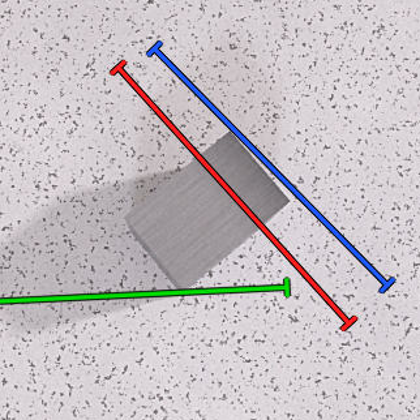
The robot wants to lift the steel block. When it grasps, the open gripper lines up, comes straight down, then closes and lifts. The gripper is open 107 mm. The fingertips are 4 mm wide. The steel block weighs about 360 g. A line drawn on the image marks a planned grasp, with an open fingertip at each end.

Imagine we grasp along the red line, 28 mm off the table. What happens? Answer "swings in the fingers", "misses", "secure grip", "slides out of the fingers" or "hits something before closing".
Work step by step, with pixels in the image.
Open fingertips: [118, 67] and [349, 323]
Way in: clear.
The fingers overlap it by 15 mm from their tips.
Width at the pads: 26 mm
Once gripped, the pads press on it head-on.
Weight: about 360 g
Center of mass: [204, 217], 11 mm horizontally from the middle of where it's gripped
The pads can hold that.
Answer: secure grip
